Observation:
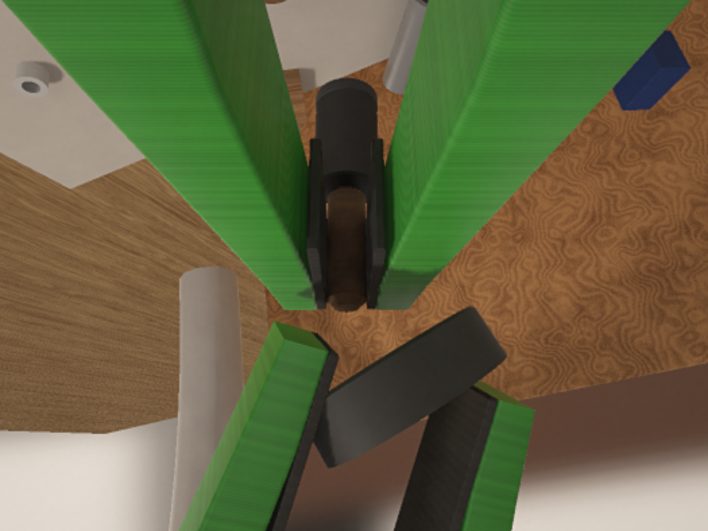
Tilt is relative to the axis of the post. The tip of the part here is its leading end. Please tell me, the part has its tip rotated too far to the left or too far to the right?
Too far to the left.

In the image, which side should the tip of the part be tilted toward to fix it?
Right

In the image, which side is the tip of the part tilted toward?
Left

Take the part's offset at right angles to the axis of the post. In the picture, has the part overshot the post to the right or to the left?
It has overshot to the right.

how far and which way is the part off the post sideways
9 mm right

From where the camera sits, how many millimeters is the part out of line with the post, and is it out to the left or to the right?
9 mm, to the right

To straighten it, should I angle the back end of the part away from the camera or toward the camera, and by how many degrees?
Toward the camera, 11 degrees

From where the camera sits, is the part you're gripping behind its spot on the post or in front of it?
In front

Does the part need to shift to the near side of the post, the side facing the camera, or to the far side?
far

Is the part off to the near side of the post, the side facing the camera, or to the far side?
near
